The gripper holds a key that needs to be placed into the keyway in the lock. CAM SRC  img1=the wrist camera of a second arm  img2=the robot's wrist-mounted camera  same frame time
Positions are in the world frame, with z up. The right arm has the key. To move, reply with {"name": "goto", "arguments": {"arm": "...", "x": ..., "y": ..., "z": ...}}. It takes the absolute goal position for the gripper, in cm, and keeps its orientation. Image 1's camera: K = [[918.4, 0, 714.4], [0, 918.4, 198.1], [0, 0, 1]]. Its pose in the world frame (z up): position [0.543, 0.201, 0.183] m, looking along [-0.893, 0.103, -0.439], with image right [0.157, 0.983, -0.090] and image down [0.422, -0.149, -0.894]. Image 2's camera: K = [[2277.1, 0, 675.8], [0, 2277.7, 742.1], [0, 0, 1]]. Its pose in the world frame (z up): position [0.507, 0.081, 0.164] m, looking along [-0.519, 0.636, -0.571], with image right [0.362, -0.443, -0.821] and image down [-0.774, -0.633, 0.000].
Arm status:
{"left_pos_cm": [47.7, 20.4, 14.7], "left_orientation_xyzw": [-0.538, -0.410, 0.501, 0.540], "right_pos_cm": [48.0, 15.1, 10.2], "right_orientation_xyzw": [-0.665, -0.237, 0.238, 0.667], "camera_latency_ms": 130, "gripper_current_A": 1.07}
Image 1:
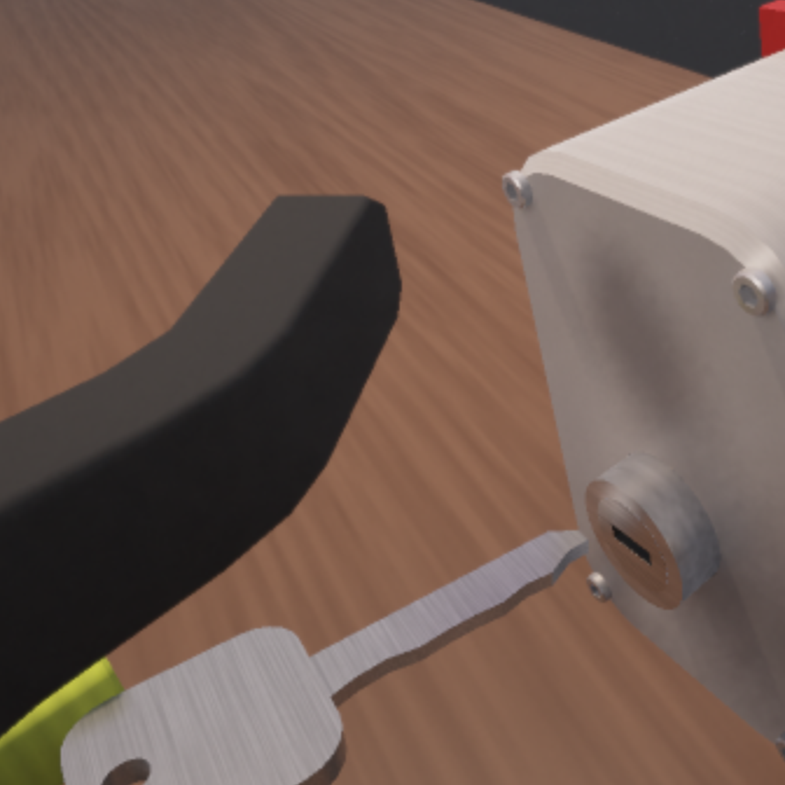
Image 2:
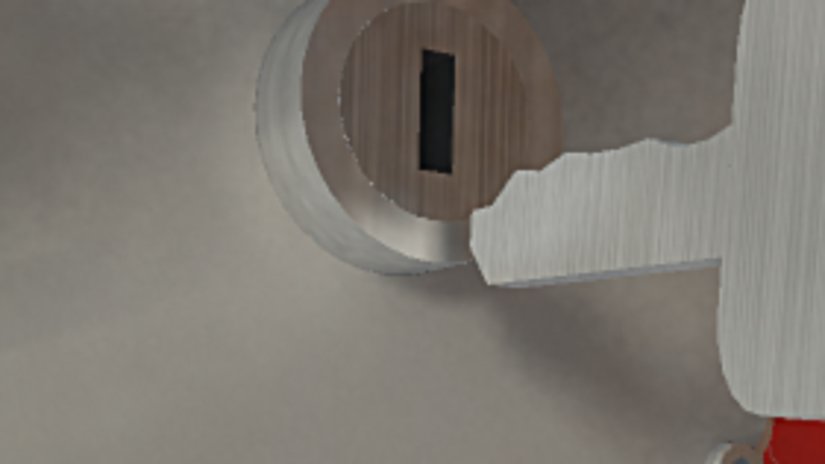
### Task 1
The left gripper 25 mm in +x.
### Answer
{"name": "goto", "arguments": {"arm": "left", "x": 50.2, "y": 20.4, "z": 14.7}}
